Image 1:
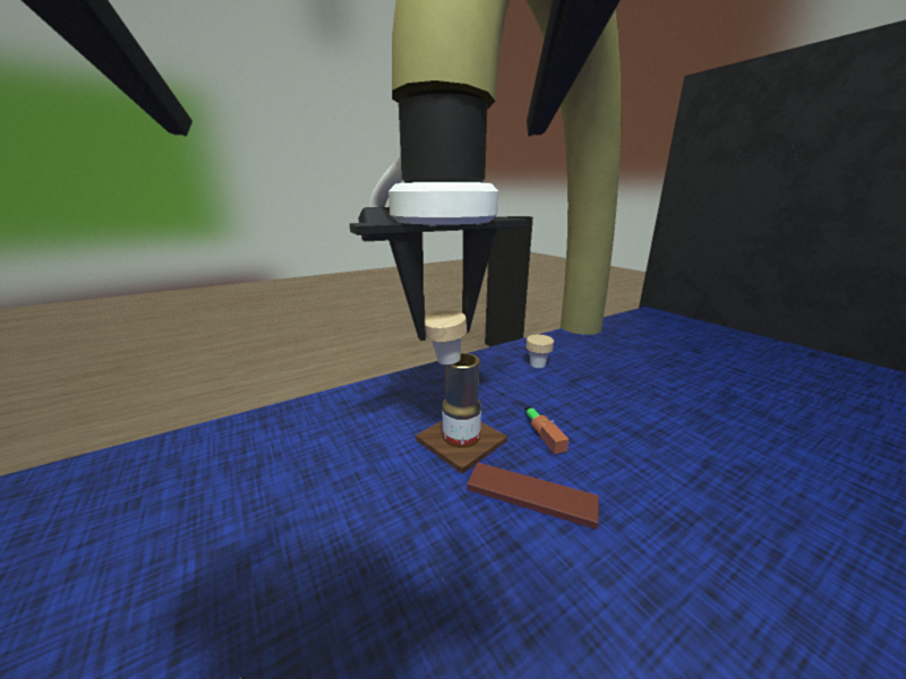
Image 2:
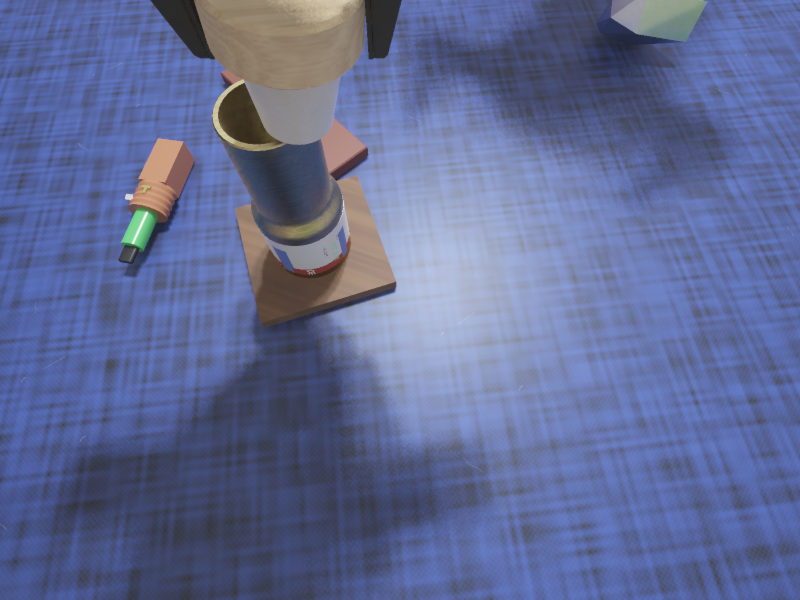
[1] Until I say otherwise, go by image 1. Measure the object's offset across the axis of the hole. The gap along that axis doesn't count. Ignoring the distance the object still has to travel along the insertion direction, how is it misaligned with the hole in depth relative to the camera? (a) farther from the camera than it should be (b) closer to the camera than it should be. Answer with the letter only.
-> b
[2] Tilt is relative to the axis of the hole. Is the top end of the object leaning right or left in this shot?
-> Left.
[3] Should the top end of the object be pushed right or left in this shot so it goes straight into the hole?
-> Right.
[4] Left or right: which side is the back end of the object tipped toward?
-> Left
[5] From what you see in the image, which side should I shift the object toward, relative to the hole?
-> The right
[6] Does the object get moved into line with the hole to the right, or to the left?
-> right
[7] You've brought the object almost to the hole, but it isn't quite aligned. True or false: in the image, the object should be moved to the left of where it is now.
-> False
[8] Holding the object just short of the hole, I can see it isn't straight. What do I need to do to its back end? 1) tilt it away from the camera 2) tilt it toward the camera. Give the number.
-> 1
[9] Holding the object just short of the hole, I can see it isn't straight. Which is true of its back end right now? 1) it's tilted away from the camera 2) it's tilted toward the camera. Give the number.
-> 2
